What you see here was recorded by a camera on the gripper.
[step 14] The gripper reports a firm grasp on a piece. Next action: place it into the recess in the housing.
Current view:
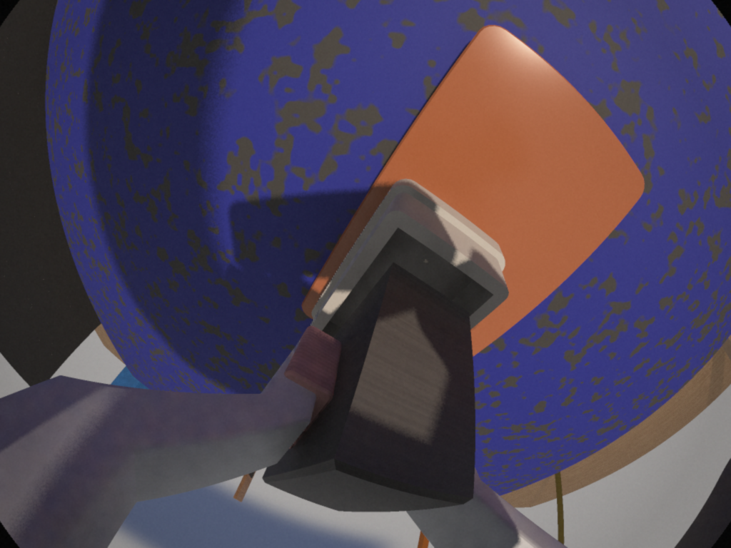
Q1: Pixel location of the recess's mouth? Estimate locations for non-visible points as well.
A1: [390, 325]
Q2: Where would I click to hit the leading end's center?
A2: [383, 336]
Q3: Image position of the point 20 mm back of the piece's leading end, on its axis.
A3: [367, 396]
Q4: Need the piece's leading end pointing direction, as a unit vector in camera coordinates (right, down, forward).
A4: [0.22, -0.53, 0.82]
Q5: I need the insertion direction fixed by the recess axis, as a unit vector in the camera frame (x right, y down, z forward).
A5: [0.23, -0.53, 0.82]
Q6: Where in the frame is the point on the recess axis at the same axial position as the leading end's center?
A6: [388, 331]
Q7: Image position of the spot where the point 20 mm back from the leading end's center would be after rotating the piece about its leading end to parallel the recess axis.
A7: [367, 395]
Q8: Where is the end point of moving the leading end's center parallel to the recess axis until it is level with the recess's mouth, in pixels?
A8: [384, 330]
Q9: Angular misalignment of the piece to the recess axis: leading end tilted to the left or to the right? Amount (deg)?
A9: 0°
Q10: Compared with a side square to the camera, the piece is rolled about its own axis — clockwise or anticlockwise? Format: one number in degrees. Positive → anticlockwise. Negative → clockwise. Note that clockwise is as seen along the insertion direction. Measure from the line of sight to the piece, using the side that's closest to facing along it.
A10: -23
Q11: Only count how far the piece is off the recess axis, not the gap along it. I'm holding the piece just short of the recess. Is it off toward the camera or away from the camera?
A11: It's off away from the camera.
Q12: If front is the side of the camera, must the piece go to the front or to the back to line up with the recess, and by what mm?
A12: To the front, 2 mm.
